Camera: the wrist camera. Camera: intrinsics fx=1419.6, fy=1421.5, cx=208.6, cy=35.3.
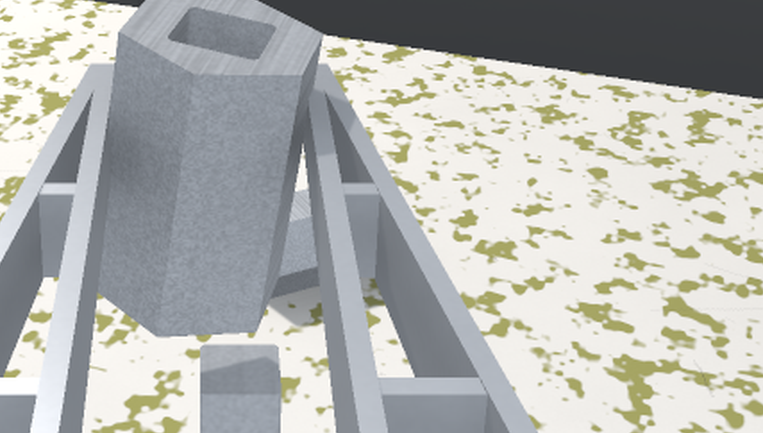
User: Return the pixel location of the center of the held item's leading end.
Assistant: (185, 284)

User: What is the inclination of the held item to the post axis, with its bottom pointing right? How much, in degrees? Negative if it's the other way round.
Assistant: -8

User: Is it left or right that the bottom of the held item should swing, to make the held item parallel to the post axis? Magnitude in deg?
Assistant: right, 8 degrees

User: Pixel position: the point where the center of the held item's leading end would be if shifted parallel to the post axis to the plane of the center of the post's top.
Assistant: (185, 369)

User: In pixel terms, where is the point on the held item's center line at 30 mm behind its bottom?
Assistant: (220, 49)

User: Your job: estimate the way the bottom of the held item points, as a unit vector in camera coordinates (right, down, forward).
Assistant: [-0.13, 0.90, 0.41]

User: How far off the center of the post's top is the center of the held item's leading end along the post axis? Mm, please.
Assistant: 12.0 mm

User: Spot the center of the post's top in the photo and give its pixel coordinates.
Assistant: (239, 368)

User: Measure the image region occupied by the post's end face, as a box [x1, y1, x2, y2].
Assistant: [199, 344, 281, 394]

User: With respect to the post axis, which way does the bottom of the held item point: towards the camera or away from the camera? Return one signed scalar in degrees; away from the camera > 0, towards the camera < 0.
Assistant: 0

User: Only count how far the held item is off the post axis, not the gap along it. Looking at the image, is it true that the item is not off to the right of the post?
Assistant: Yes

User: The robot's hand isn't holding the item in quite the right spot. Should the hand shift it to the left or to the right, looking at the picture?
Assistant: It should shift it to the right.

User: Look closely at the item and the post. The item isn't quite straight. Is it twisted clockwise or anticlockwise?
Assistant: clockwise

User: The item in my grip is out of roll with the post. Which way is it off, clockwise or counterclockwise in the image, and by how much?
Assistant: Clockwise, by 15°.

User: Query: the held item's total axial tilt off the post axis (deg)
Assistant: 8 degrees
